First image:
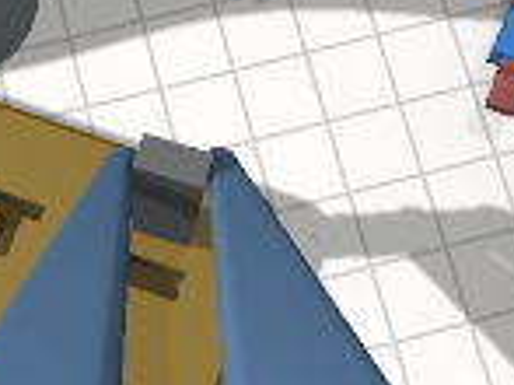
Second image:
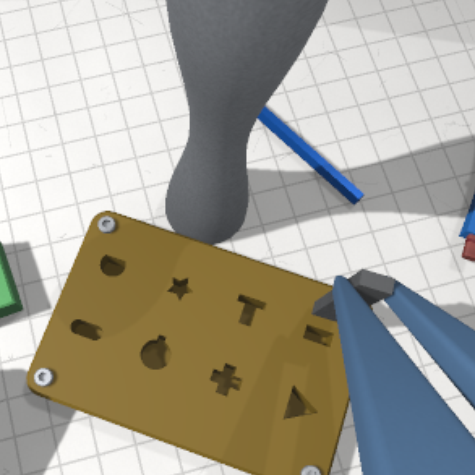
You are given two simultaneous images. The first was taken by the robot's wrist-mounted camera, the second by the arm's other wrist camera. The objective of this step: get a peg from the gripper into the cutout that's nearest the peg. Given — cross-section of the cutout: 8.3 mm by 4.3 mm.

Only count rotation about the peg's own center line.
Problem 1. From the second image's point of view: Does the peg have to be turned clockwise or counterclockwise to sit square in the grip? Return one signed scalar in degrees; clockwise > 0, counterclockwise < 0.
-17
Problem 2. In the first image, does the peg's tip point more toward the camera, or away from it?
Away
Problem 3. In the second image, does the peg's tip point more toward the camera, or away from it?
Away
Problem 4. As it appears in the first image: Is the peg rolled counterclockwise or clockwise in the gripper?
Clockwise
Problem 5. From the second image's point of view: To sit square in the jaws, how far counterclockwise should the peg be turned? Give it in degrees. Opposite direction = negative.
17
